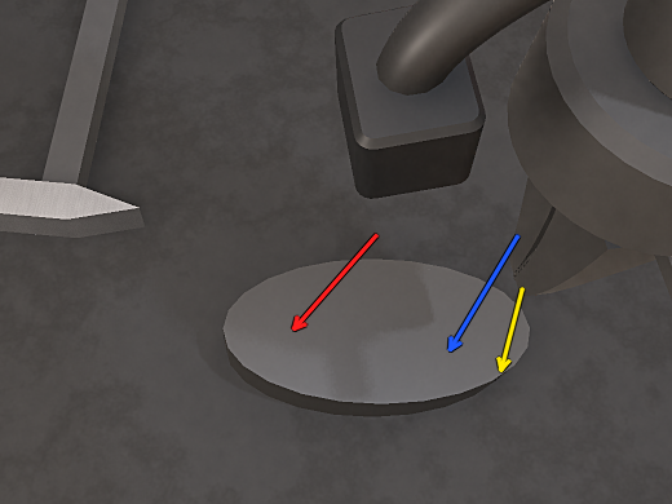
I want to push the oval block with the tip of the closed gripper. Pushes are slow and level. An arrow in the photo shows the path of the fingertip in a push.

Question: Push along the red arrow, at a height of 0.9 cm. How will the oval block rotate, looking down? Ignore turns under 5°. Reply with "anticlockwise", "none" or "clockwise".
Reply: anticlockwise
